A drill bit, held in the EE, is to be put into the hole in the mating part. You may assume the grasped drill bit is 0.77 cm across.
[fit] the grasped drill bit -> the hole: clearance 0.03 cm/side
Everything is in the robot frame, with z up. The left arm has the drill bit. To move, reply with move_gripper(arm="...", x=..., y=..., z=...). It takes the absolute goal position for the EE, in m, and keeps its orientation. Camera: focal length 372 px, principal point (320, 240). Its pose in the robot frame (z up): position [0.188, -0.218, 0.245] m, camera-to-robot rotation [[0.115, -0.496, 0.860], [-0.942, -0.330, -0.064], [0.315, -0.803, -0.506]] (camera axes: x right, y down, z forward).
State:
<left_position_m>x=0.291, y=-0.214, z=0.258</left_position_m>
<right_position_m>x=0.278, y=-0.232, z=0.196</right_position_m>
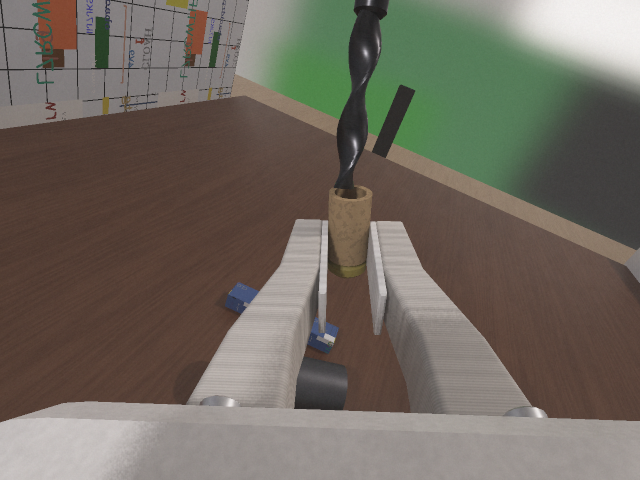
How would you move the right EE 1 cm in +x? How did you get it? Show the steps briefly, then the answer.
Now at x=0.278, y=-0.232, z=0.196
Move by x=0.010, y=0.000, z=0.000
x: 0.278 + 0.010 = 0.288
y: -0.232 + 0.000 = -0.232
z: 0.196 + 0.000 = 0.196
Answer: move_gripper(arm="right", x=0.288, y=-0.232, z=0.196)
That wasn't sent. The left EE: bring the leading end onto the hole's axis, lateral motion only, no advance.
move_gripper(arm="left", x=0.291, y=-0.216, z=0.259)
